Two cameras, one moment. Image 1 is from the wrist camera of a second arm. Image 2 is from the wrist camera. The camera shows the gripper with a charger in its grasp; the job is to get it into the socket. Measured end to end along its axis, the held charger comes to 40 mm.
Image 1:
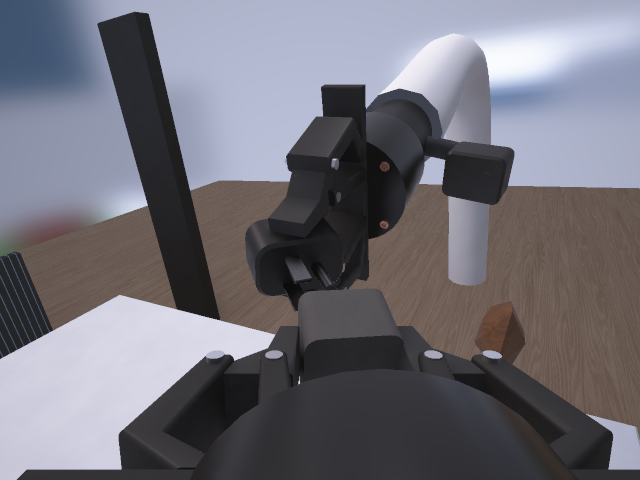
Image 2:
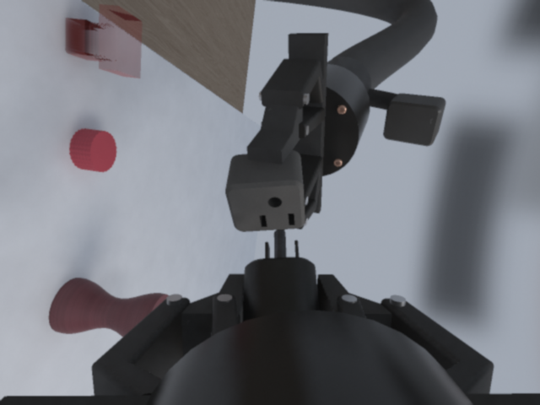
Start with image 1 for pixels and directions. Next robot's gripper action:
Tilt the charger's rear end 13° right and 3° farther from the camera, pivoting on its leading end. Shift the charger 4.6 mm right and 2.6 mm farther from the camera. Then push it straight in.

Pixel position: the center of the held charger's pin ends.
(316,293)

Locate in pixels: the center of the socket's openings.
(334,315)

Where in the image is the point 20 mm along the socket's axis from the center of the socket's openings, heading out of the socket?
(326,281)

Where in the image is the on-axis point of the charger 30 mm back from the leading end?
(292,251)

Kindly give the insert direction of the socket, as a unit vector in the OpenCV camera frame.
[0.13, 0.50, -0.85]

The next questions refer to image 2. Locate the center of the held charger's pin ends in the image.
(280,238)

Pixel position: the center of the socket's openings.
(276,212)

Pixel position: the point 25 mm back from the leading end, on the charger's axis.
(282,296)

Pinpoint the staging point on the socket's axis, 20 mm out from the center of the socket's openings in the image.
(276,247)

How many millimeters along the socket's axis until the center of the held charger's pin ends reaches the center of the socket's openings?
10.9 mm

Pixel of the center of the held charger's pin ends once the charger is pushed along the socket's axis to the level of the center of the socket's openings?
(280,220)

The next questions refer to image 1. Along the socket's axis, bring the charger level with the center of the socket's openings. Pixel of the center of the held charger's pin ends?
(320,312)
